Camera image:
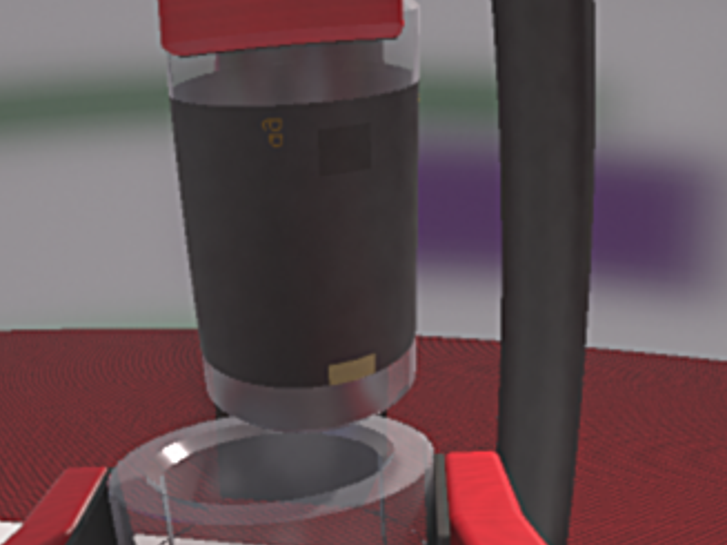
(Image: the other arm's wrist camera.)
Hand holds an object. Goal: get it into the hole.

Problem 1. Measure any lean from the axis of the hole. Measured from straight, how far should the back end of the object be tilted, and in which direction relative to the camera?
17°, away from the camera

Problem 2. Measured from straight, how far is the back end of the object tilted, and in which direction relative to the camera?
17°, toward the camera

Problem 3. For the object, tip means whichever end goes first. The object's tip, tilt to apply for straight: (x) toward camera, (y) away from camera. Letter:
x

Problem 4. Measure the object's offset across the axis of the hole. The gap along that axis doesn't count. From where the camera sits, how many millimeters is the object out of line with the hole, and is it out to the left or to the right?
7.5 mm, to the right

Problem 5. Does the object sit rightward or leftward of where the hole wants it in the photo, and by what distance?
Rightward, 7.5 mm

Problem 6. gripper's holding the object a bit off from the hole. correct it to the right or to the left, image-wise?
to the left
